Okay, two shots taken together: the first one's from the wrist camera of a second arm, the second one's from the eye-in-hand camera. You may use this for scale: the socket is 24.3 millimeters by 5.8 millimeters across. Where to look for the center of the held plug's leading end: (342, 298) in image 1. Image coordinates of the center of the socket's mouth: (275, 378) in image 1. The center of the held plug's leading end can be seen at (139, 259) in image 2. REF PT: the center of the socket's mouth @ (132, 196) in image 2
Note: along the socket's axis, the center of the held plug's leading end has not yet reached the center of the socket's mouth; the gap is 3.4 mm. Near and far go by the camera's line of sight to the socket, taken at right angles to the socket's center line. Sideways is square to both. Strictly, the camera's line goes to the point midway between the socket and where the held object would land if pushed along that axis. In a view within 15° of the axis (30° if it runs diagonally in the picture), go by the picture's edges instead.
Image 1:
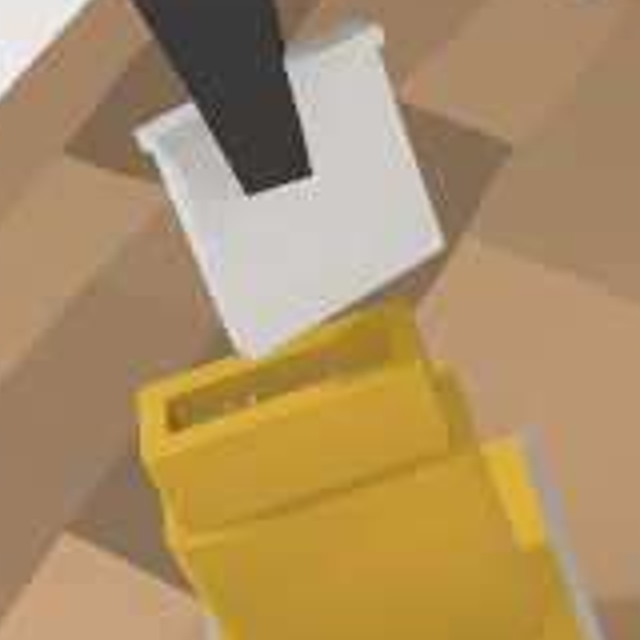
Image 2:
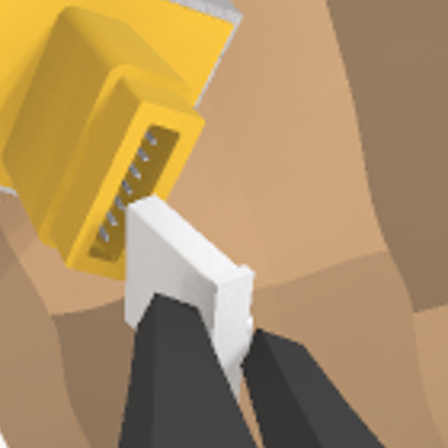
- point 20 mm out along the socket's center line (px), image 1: (207, 225)
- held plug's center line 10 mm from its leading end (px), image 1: (308, 211)
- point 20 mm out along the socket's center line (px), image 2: (175, 257)
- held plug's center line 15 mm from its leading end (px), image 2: (190, 309)
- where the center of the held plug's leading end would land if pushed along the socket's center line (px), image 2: (133, 249)
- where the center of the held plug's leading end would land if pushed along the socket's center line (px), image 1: (352, 323)

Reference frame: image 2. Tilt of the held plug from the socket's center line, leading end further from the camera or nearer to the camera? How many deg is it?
nearer, 11°

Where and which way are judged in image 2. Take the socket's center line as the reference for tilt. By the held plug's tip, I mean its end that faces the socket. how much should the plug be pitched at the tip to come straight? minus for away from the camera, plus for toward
-11°

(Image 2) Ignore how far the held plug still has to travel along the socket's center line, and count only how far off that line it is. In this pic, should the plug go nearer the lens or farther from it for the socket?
Nearer

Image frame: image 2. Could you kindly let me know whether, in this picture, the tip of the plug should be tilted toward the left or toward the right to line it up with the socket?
The tip should be tilted toward the right.

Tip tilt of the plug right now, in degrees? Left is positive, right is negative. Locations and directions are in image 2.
+9°

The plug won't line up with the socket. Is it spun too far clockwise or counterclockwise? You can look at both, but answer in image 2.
It's spun 28° too far counterclockwise.

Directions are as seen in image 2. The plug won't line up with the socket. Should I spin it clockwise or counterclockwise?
Spin it 28° clockwise.

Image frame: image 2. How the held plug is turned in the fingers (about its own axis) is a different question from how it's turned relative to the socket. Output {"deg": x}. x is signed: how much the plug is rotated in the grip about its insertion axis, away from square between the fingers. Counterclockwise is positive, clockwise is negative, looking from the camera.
{"deg": 28}
